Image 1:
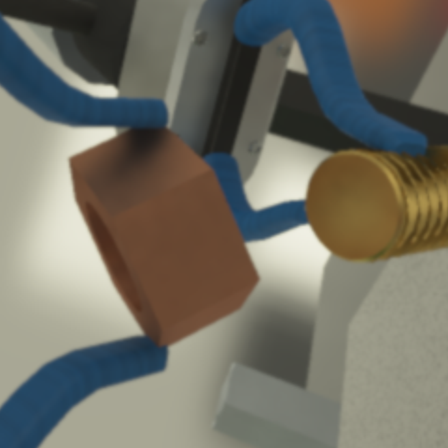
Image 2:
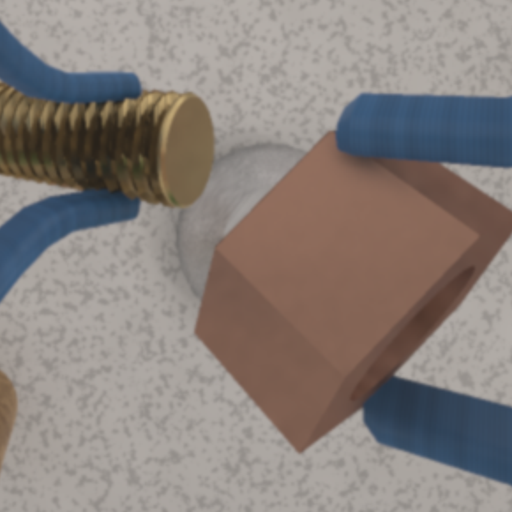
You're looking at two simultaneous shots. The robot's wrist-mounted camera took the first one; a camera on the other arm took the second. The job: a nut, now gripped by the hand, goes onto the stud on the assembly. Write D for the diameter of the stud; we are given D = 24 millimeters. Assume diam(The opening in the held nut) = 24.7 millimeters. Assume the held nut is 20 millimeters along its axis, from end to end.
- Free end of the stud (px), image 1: [348, 206]
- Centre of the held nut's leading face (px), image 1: [199, 213]
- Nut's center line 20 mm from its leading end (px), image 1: [114, 255]
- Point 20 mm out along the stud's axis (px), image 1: [282, 213]
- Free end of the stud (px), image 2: [191, 150]
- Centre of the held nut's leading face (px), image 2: [292, 229]
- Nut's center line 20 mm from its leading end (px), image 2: [410, 332]
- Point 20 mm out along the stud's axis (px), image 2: [292, 163]
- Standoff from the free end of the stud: 25 mm
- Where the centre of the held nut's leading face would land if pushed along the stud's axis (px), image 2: [151, 203]
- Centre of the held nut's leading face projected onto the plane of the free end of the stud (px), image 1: [281, 205]
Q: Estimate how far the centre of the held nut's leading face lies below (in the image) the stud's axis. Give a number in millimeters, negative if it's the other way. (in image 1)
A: -2
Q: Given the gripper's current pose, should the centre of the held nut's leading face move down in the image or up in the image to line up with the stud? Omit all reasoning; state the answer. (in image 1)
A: Down
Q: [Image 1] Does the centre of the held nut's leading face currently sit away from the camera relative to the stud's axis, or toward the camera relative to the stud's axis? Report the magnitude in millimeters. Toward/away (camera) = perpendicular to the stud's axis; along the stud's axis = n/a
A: Away, 17 mm
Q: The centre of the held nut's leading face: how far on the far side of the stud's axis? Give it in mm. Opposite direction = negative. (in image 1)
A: 17
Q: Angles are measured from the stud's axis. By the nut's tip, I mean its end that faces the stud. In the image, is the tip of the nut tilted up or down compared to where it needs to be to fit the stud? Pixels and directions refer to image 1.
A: up
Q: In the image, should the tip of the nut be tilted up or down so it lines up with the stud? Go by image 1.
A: down
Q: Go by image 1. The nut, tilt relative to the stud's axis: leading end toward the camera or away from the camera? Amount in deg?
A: Toward, 26°
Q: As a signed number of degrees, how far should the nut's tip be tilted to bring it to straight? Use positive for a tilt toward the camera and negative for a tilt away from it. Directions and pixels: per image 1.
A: -26°
